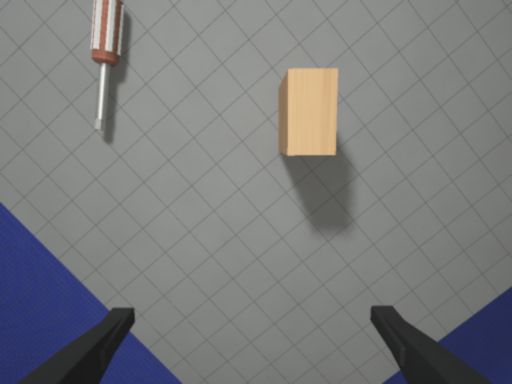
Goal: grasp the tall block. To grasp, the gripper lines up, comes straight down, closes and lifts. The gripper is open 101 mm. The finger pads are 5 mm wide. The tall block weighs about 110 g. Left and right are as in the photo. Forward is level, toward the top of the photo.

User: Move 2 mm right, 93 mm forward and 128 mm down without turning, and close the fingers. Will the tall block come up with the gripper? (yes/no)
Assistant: no

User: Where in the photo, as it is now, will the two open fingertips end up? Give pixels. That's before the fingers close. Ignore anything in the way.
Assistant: [189, 115] and [320, 115]
